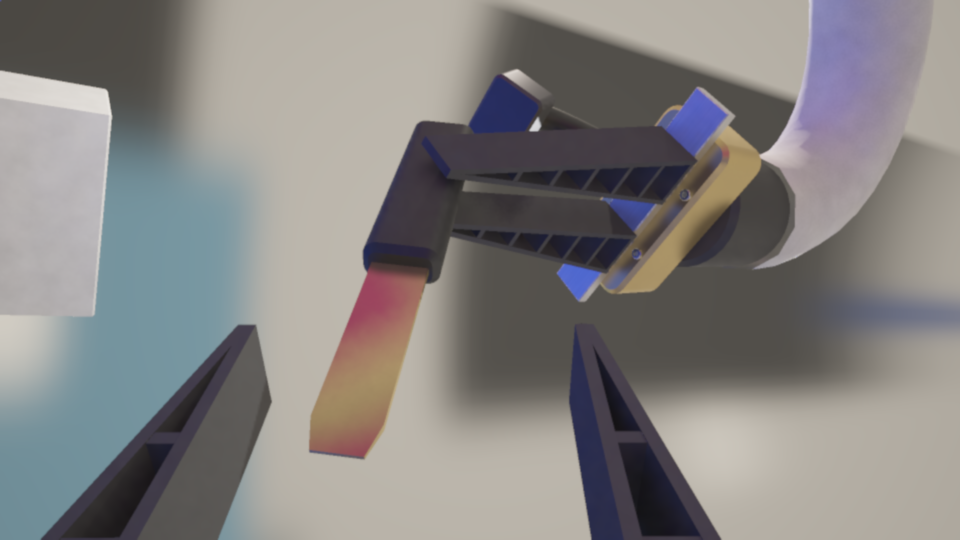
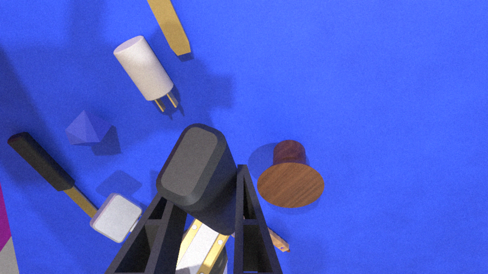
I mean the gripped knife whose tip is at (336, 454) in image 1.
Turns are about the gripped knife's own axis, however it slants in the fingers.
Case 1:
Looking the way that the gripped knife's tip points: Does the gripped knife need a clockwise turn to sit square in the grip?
No
